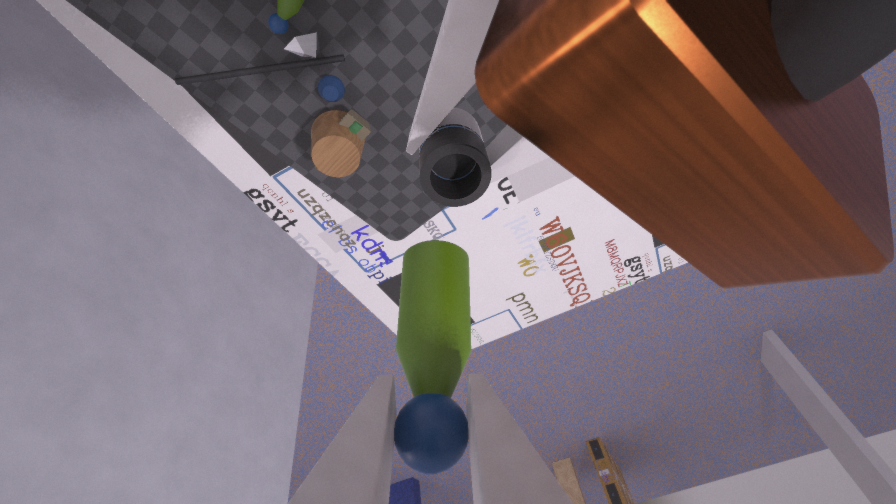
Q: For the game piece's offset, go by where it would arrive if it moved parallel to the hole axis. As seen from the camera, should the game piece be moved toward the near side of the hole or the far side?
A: far

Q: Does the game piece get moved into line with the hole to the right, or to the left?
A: right

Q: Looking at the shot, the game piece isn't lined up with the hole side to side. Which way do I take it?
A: Right

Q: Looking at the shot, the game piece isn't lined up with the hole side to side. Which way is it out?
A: Left

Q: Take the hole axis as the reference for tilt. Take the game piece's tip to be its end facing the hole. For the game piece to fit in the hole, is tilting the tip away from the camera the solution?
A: Yes

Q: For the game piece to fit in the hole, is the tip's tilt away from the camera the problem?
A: No

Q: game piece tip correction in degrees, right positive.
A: -5.4
